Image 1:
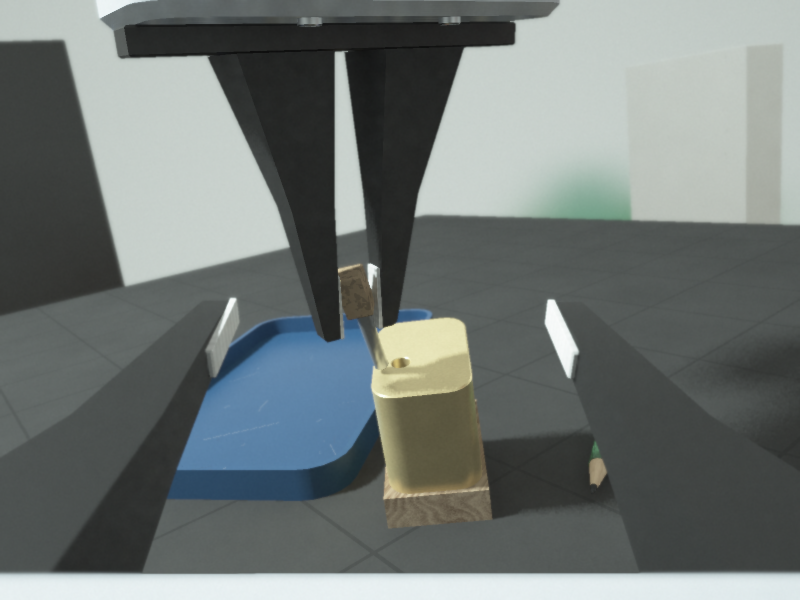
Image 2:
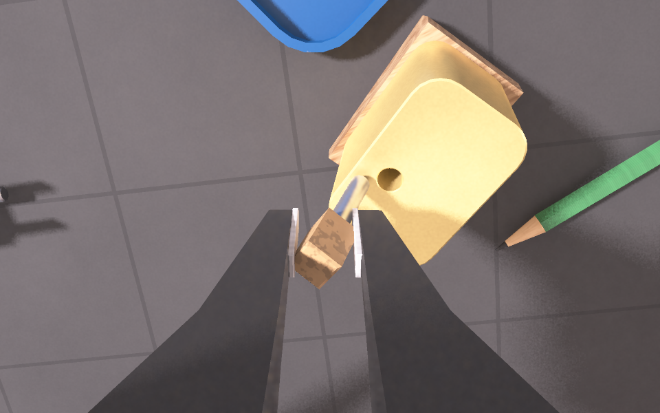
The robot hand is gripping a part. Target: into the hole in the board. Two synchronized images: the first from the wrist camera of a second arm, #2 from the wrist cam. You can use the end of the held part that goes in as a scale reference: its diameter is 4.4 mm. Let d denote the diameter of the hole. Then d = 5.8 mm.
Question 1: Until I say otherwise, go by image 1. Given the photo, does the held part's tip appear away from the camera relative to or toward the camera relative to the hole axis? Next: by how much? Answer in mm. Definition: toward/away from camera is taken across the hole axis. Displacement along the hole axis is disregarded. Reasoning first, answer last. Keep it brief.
Image 1: tip at (382, 366), hole at (400, 362)
Image 2: tip at (360, 182), hole at (390, 180)
Let g be the gap along the axis, d the offset away from image 1's camera, and s the offset to the right in image 1
s ≈ -5.7 mm
In image 1 it looks -0.4 mm out along the axis: 0.86 g + 0.51 d + 0.01 s = -0.4
In image 2 it looks 1.1 mm out along the axis: 0.43 g - 0.82 d + 0.38 s = 1.1
Solving: g = 1.5 mm, d = -3.2 mm
Answer: Toward, 3.2 mm
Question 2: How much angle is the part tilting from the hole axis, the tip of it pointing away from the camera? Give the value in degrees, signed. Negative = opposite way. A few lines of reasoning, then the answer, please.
Tip at (382, 366)
30 mm back along its center line: (351, 282)
If it were straight, that would be at (366, 274)
The difference has a component of 4.6 px toward the camera
At about 1.42 px/mm, that's 4.6 / 1.42 = 3.2 mm
Its rear end leans asin(3.2 / 30) = 6° that way, so its tip points away from the camera
Answer: 6
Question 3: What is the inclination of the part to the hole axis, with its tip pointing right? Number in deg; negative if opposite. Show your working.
Tip at (382, 366)
30 mm back along its center line: (351, 282)
If it were straight, that would be at (366, 274)
The difference has a component of 15.6 px left
At about 3.66 px/mm, that's 15.6 / 3.66 = 4.3 mm
Its rear end leans asin(4.3 / 30) = 8° that way, so its tip points right
Answer: 8
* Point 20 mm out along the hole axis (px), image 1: (391, 303)
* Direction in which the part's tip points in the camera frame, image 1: [0.27, 0.81, 0.52]
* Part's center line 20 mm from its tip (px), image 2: (335, 228)
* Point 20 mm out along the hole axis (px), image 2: (386, 224)
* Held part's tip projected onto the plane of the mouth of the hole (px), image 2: (361, 179)
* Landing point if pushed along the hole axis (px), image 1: (383, 370)
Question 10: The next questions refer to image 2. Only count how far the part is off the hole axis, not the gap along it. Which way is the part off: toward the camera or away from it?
Away from the camera, 0.8 mm.
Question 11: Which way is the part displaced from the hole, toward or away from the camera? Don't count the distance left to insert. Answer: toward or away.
away
